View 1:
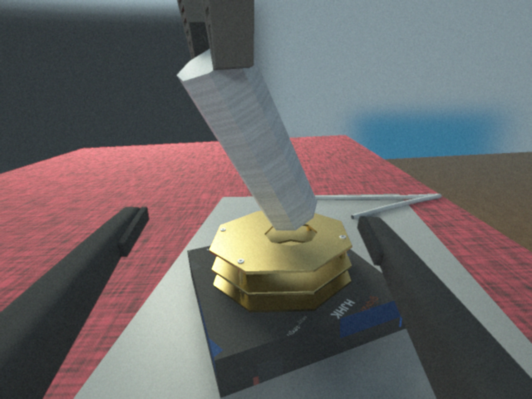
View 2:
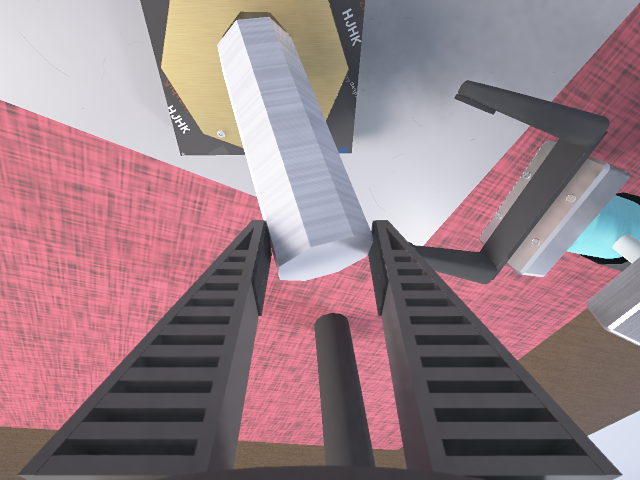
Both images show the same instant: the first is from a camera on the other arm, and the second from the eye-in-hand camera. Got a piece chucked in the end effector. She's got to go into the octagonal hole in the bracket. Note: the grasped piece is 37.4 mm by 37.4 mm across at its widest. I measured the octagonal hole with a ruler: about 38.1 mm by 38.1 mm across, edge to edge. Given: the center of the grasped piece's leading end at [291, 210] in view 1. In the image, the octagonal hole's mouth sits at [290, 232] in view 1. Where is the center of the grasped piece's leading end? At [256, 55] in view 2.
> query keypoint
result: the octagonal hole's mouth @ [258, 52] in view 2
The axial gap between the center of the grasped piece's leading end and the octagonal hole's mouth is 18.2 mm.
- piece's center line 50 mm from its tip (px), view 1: [265, 161]
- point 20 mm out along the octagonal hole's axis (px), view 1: [289, 208]
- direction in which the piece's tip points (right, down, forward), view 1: [0.38, 0.67, 0.64]
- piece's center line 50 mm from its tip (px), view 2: [280, 126]
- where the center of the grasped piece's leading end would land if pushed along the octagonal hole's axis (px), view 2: [258, 49]
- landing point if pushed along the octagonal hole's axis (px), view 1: [292, 232]
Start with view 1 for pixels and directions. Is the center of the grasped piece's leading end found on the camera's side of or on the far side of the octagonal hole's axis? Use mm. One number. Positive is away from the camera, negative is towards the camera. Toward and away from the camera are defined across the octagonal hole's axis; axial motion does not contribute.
0.6
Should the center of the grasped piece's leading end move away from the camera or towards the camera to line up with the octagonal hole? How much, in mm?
towards, 0.6 mm
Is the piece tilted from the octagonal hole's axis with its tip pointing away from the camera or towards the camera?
away
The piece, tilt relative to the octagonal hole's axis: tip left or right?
right
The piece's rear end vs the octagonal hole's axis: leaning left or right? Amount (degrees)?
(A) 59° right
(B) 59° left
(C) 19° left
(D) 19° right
C
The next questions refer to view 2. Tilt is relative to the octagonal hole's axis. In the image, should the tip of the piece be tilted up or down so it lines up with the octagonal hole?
down
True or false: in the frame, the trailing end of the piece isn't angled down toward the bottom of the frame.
False
